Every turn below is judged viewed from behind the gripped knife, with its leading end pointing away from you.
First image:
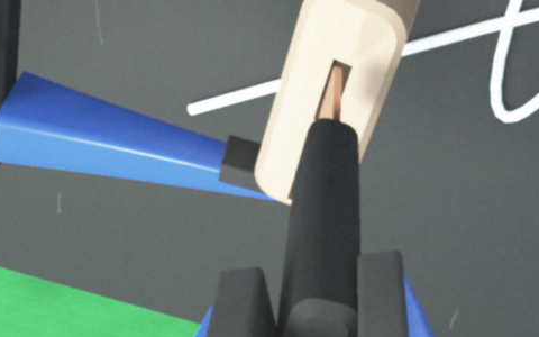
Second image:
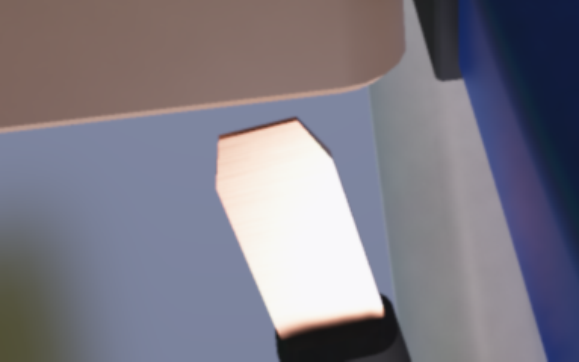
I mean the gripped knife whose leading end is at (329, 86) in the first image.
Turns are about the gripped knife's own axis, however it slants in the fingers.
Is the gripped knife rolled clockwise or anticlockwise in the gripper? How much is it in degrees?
Clockwise, 25 degrees
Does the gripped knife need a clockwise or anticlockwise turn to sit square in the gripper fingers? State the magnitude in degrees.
Anticlockwise, 25 degrees
